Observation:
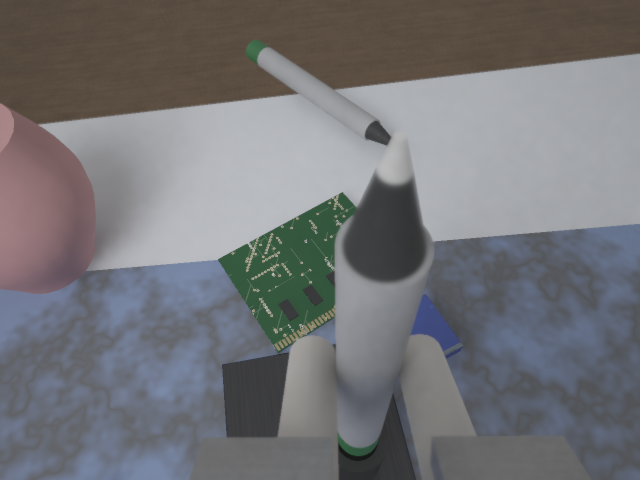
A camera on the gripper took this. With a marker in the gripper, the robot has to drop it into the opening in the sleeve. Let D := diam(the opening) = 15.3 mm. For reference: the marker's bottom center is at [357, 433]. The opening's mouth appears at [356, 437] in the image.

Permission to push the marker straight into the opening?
Yes. It's lined up and straight, so push it straight in.
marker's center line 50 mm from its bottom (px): [364, 387]
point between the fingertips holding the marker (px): [365, 353]
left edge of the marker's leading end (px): [339, 433]
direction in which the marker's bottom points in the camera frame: [0.03, 0.57, 0.82]
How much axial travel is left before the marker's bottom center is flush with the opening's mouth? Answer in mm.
Hard to tell when looking along the axis: about 0 to 17 mm. A look from the side would settle it.
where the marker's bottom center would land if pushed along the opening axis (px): [357, 437]
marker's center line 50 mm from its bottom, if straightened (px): [364, 388]
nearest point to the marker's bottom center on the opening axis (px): [357, 433]
